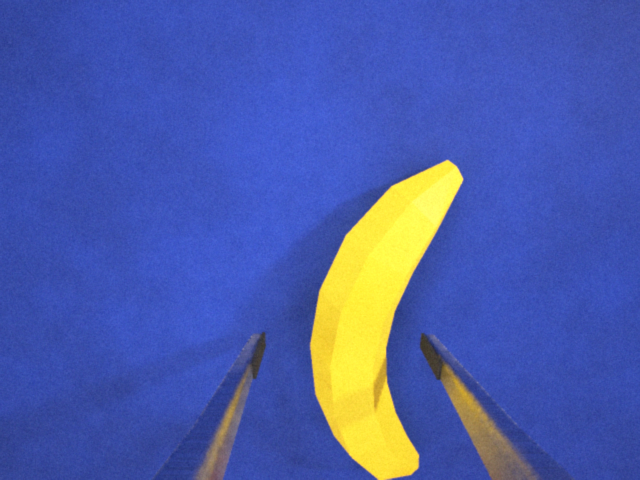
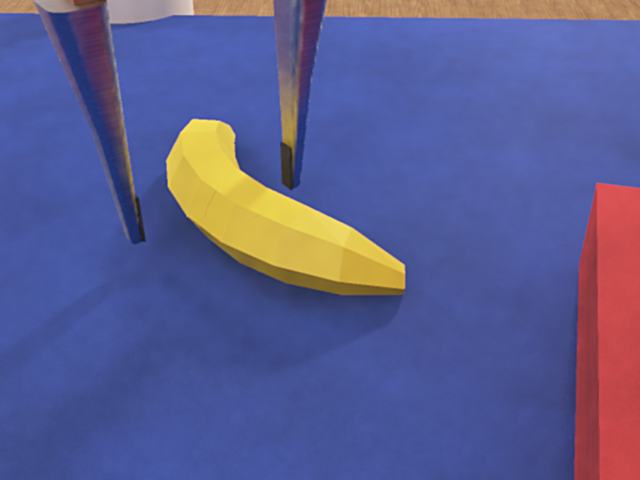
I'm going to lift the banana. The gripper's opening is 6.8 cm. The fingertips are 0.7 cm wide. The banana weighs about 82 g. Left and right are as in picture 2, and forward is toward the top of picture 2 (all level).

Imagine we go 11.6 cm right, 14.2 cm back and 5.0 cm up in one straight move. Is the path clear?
Yes.
